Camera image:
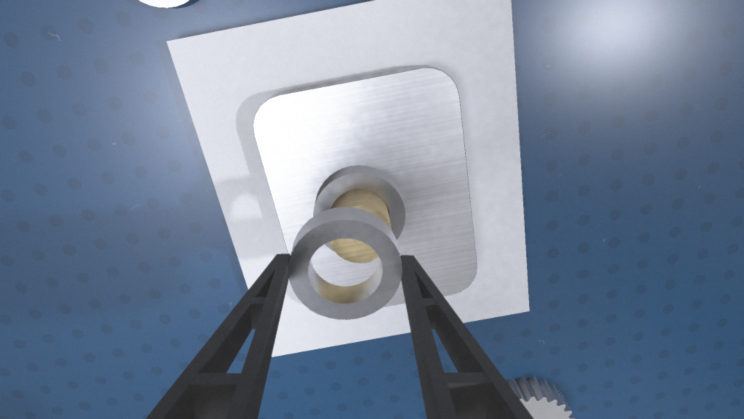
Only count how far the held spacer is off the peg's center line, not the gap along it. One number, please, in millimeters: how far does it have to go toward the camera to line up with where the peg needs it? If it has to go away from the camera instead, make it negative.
+2.5 mm

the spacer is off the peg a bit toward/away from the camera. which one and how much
away, 2.5 mm

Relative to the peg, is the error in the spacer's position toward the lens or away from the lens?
Away from the lens

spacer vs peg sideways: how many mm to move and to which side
4.3 mm, right

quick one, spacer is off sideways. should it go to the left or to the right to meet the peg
to the right
